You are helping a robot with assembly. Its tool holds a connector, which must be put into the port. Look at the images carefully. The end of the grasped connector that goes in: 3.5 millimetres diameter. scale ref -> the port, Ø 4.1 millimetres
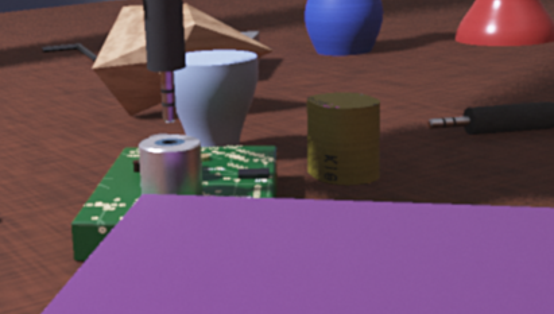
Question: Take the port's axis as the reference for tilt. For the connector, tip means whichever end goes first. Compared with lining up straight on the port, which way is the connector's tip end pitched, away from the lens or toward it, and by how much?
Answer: Away from the lens, 5.5°
